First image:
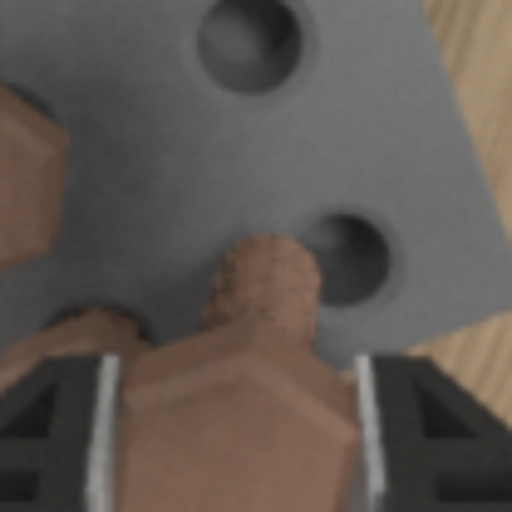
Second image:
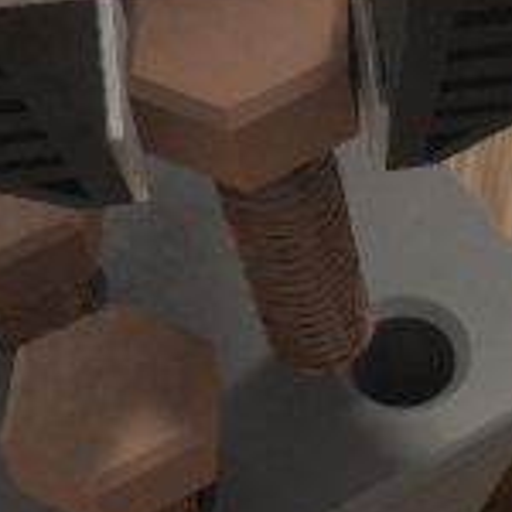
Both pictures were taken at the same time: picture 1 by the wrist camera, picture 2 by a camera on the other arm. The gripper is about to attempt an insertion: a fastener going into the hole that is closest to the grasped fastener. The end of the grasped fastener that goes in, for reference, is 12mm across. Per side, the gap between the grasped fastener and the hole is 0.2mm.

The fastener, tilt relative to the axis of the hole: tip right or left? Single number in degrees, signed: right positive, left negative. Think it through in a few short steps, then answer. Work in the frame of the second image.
Tip at [320, 330]
30 mm back along its center line: [272, 158]
If it were straight, that would be at [300, 152]
The difference has a component of 28.5 px left
At about 10.84 px/mm, that's 28.5 / 10.84 = 2.6 mm
Its rear end leans asin(2.6 / 30) = 5° that way, so its tip points right
So: 5
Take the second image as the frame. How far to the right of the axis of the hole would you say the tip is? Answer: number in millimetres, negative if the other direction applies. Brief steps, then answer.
Tip at [320, 330], hole at [402, 353]
Gap along the axis ≈ 6.3 mm
Pushed straight in, it lands at [324, 361]
Its miss has a component of 78.3 px left
Scale that way ≈ 8.87 px/mm
Offset = 78.3 / 8.87 = 8.8 mm
So: -8.8
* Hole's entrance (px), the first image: [341, 266]
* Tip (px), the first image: [268, 280]
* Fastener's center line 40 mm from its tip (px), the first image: [239, 437]
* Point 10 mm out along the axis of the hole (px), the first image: [348, 294]
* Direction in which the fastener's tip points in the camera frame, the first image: [0.09, -0.27, 0.96]
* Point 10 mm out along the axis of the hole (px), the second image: [400, 303]
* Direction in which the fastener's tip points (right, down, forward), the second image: [0.05, 0.62, 0.78]
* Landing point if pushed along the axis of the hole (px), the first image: [267, 262]
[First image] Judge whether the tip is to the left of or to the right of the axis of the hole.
Left
